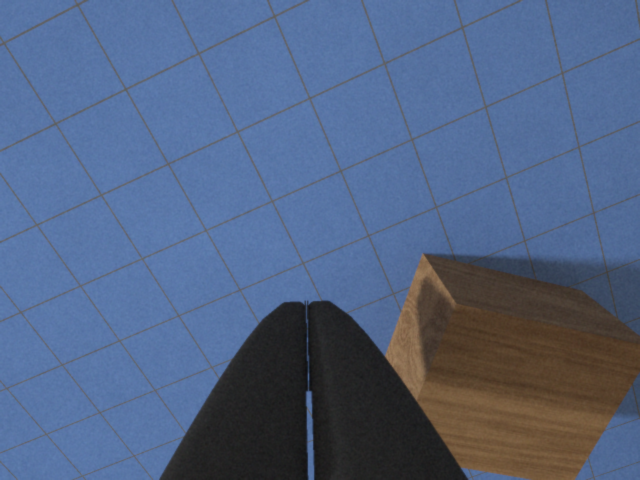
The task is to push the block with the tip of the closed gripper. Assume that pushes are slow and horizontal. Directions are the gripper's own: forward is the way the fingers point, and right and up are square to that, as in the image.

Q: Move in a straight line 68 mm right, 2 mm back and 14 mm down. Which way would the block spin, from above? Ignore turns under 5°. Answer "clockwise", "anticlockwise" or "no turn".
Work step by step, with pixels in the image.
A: The push goes from [306, 312] to [503, 342].
In the image, it goes mostly right.
The center of mass is at [494, 366]. Projected to the push's height, it's at [509, 389].
The push's line passes above the center of mass.
Pushing right, above the center of mass, turns it clockwise.
Answer: clockwise
